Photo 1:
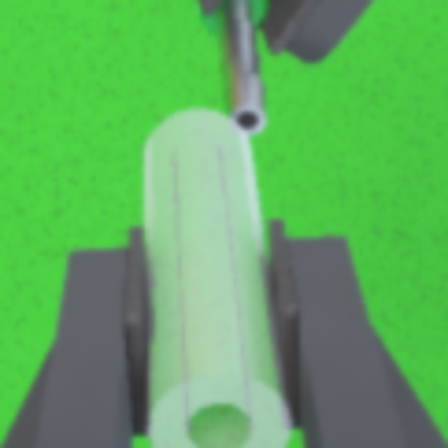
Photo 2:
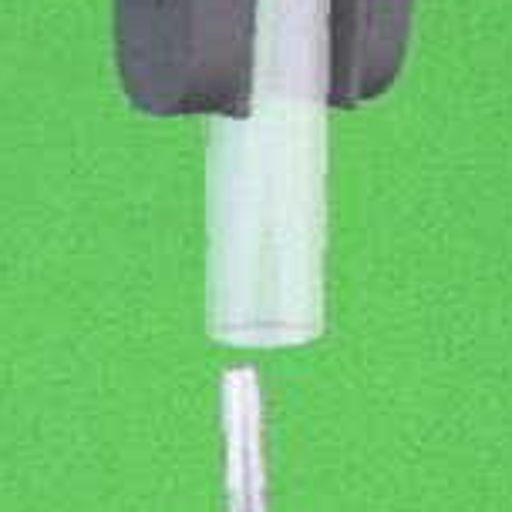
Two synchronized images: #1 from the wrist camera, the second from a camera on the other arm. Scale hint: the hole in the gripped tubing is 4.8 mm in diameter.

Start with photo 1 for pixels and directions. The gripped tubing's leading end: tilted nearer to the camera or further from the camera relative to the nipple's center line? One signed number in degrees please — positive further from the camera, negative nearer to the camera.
5

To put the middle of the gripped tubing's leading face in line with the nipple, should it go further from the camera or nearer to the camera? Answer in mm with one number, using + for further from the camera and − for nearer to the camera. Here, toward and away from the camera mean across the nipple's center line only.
-2.2

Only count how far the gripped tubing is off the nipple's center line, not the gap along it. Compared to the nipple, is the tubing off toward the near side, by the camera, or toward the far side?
Toward the far side, 2.2 mm.
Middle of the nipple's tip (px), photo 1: x=247, y=120
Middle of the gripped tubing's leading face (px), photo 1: x=197, y=155
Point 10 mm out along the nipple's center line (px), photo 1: x=255, y=180
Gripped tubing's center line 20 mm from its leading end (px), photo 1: x=206, y=272
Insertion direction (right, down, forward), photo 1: [0.00, -0.61, 0.79]
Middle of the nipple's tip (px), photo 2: x=238, y=366
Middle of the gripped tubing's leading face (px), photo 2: x=264, y=334
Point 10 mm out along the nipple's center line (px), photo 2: x=232, y=250
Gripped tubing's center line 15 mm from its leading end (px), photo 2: x=265, y=162
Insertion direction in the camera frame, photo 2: [0.08, 0.93, 0.35]
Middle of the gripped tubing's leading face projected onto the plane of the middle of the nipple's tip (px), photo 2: x=265, y=352
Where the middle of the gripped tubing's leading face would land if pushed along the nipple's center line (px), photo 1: x=196, y=145
